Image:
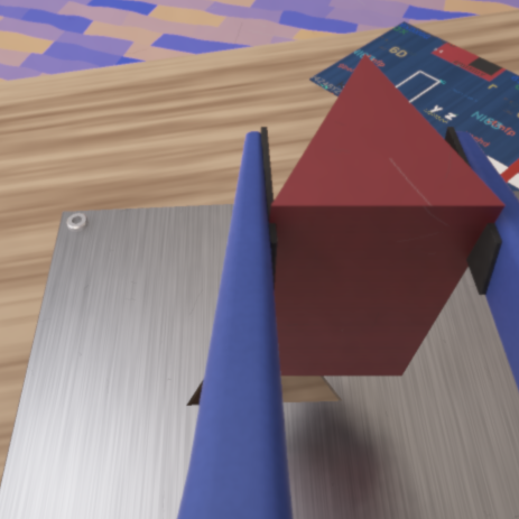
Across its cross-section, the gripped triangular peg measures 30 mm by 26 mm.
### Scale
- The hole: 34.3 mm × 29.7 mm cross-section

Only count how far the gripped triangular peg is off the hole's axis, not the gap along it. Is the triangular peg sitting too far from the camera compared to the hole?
No
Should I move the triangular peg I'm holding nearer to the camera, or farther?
I should move it farther.
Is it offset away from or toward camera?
Toward
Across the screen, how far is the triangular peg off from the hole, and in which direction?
13.4 mm to the right
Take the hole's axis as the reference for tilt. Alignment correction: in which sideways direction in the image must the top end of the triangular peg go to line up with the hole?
Left
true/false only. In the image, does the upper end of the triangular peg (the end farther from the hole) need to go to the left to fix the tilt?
true
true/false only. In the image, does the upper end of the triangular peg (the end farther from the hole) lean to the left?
false
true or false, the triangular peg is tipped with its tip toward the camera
false
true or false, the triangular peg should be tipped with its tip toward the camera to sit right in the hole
true
